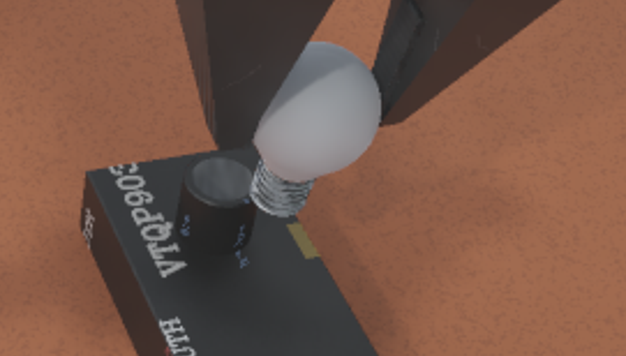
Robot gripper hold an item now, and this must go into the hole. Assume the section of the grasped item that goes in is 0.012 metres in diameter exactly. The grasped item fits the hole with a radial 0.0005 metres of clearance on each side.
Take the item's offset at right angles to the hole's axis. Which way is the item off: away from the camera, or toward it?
toward
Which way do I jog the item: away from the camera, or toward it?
away
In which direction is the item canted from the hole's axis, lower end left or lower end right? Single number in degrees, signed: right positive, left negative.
-5.5
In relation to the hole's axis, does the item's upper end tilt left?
No
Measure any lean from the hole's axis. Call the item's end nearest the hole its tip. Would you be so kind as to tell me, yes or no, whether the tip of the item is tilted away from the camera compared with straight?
Yes
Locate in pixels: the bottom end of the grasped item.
(277, 195)
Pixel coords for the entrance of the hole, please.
(223, 178)
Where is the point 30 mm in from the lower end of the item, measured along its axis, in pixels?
(316, 98)
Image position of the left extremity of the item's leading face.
(250, 188)
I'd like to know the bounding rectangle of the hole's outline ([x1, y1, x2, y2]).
[192, 158, 254, 200]
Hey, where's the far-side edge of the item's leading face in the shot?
(281, 175)
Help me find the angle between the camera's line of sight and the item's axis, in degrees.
41.3°
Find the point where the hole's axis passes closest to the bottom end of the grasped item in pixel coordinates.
(225, 168)
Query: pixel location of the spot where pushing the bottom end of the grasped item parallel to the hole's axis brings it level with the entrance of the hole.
(274, 205)
